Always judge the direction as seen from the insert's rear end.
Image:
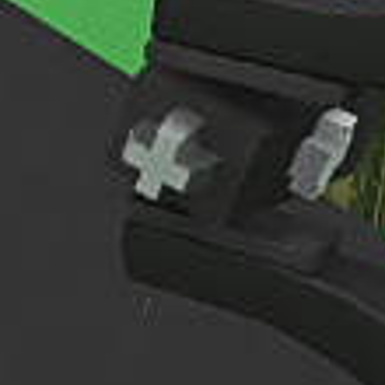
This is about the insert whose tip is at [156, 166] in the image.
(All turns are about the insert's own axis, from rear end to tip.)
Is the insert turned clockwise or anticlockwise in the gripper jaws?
Anticlockwise
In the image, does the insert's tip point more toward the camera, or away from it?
Toward
